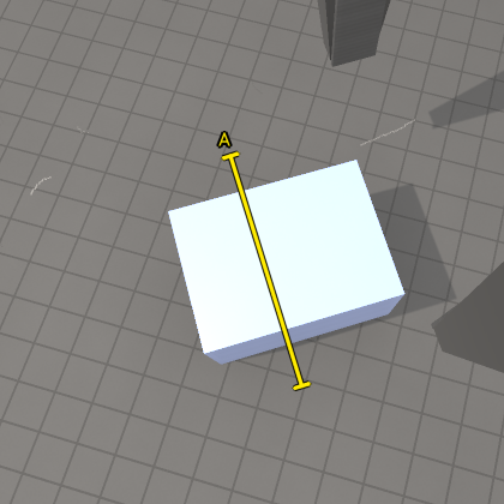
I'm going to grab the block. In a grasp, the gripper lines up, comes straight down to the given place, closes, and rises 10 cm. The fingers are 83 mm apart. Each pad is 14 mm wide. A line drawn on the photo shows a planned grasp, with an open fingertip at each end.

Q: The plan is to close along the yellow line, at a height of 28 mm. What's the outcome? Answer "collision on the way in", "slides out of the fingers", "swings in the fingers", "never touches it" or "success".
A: success
